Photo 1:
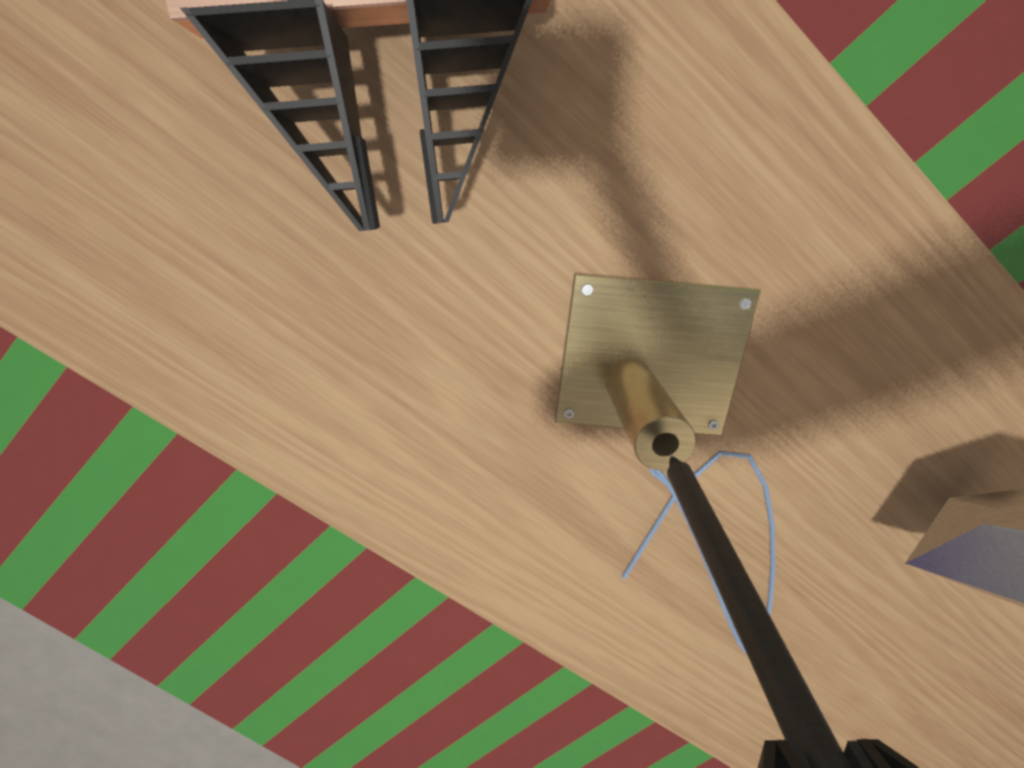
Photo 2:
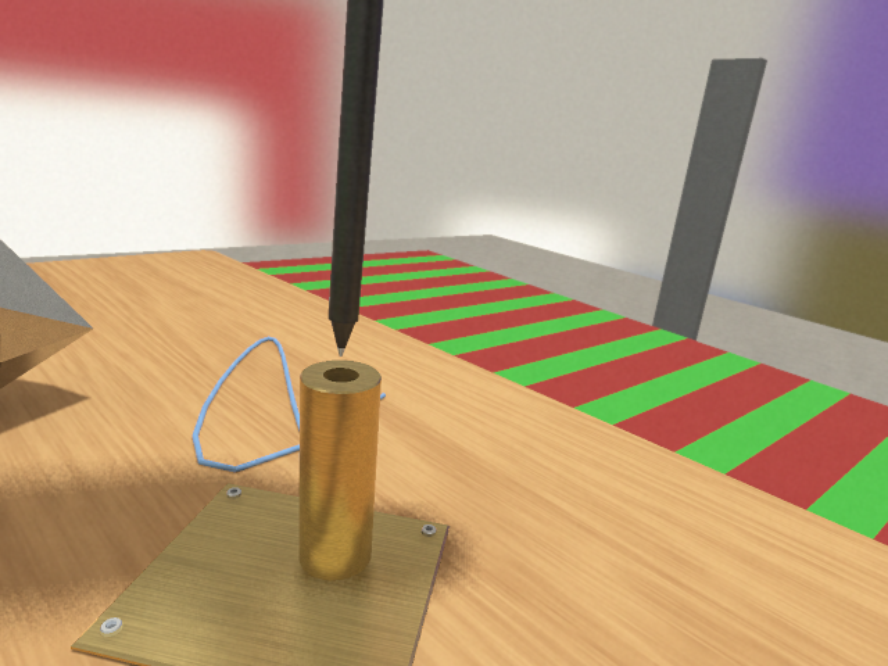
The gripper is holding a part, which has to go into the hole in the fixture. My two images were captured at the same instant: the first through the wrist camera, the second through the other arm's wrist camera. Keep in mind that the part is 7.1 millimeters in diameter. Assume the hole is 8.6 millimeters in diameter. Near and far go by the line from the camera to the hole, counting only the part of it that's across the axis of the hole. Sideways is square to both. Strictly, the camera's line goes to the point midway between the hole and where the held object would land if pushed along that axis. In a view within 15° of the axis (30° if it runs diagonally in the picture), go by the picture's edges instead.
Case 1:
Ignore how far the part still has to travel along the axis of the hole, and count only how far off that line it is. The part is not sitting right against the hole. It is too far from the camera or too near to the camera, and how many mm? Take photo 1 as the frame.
Too far from the camera, by 1 mm.
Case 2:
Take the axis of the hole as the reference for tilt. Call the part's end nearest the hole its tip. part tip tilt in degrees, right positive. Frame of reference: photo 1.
2.1
